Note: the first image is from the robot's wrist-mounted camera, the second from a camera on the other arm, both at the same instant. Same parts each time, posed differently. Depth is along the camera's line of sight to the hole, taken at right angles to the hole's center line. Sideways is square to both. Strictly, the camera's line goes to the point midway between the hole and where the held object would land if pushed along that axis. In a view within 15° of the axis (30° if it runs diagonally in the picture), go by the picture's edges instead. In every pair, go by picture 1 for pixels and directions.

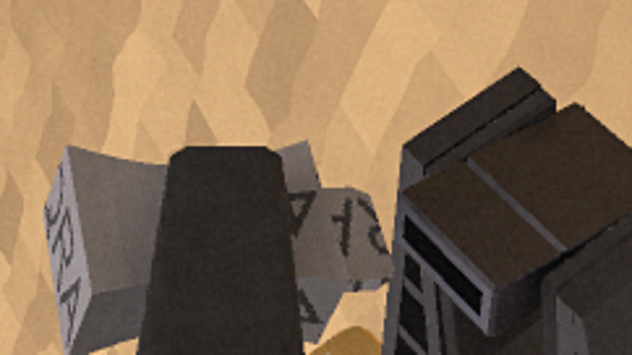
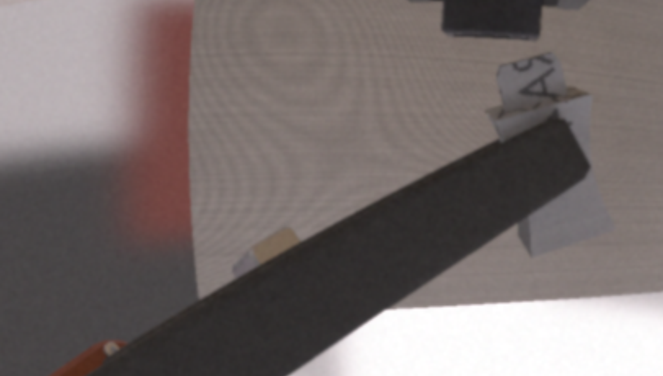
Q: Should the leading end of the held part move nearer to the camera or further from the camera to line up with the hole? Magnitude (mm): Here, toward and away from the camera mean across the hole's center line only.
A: nearer, 3 mm
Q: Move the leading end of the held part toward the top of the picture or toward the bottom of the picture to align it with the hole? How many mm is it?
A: down, 5 mm
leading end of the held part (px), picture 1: [380, 236]
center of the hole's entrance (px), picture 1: [441, 264]

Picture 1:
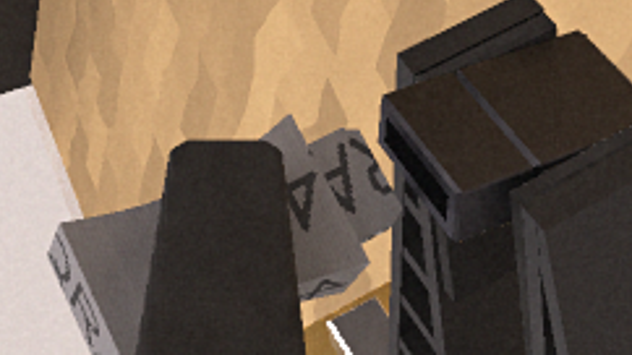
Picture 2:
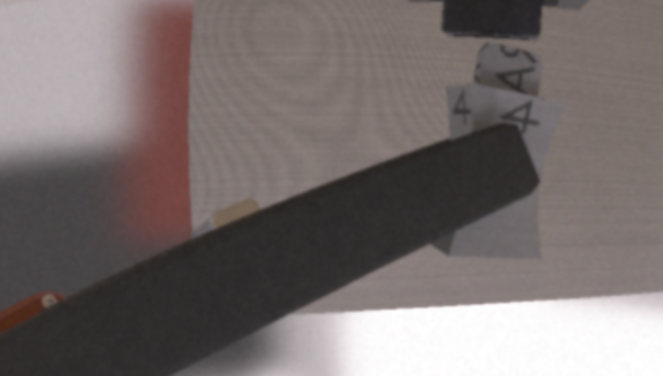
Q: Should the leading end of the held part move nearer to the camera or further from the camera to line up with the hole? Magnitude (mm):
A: nearer, 4 mm
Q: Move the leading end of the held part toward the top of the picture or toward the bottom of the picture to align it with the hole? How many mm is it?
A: down, 1 mm
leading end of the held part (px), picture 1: [378, 171]
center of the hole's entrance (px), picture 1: [415, 167]

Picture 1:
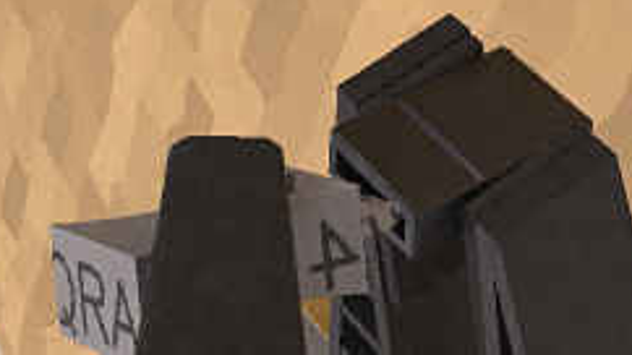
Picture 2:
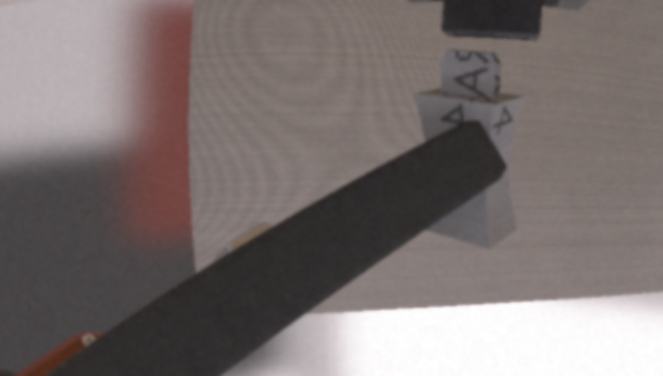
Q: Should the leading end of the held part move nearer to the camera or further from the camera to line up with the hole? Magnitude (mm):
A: further, 4 mm
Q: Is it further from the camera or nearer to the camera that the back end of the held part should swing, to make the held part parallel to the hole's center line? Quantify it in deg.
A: further, 8 degrees
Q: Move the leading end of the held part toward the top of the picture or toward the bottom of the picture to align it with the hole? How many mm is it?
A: up, 1 mm
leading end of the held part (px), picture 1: [372, 204]
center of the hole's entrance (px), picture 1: [369, 194]

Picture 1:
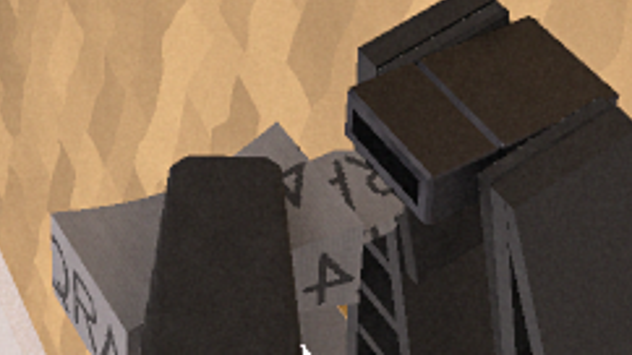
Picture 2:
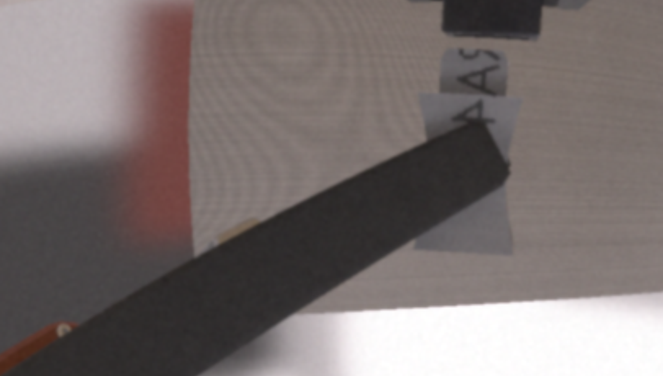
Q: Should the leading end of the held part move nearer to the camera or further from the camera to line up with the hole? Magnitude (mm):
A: further, 1 mm
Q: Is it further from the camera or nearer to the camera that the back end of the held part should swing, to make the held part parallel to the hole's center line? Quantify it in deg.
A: 0 degrees
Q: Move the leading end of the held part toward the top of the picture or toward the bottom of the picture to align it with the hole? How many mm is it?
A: up, 2 mm
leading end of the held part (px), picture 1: [378, 182]
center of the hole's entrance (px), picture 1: [384, 156]

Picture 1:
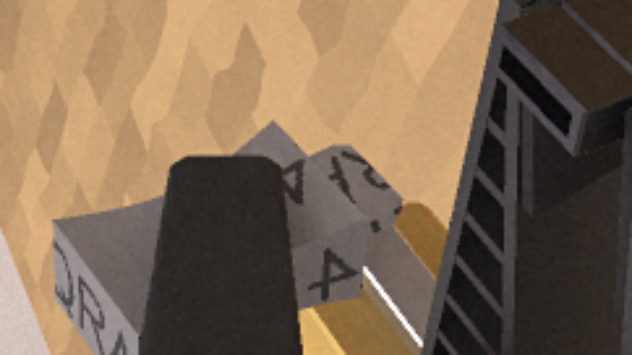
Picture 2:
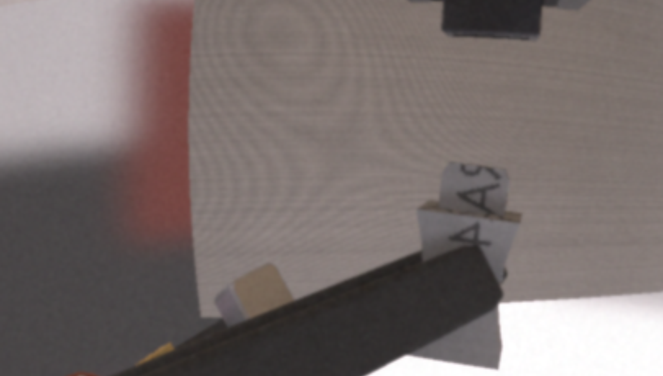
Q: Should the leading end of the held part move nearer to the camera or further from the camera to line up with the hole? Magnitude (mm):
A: nearer, 1 mm
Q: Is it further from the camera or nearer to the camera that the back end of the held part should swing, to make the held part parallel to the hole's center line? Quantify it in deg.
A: further, 1 degree
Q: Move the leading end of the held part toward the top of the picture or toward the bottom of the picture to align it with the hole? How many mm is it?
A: up, 2 mm
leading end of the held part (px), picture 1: [375, 176]
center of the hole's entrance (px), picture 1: [534, 90]

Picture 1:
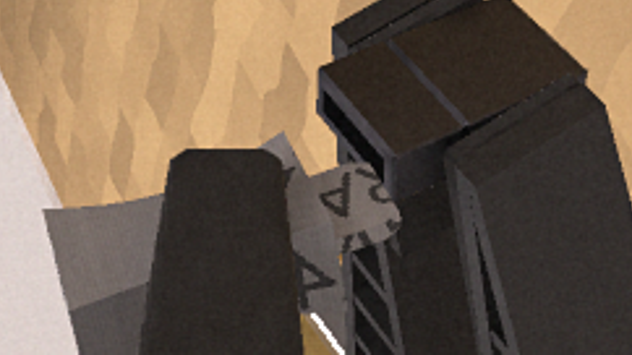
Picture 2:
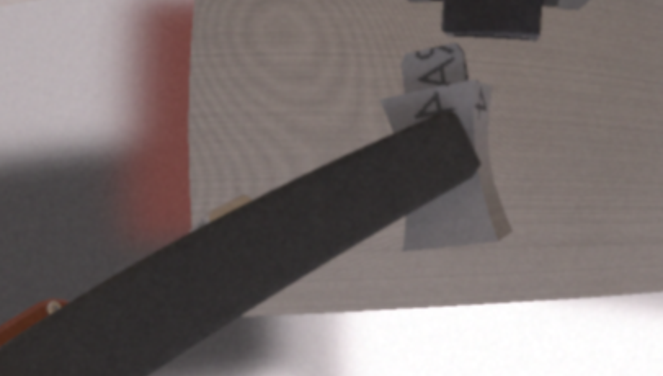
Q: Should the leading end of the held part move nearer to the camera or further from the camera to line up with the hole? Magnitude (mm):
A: further, 7 mm
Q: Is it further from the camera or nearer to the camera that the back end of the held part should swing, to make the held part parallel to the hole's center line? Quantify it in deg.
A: nearer, 12 degrees
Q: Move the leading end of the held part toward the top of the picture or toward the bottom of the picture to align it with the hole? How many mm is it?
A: up, 6 mm
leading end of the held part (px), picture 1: [385, 193]
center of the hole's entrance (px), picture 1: [352, 134]
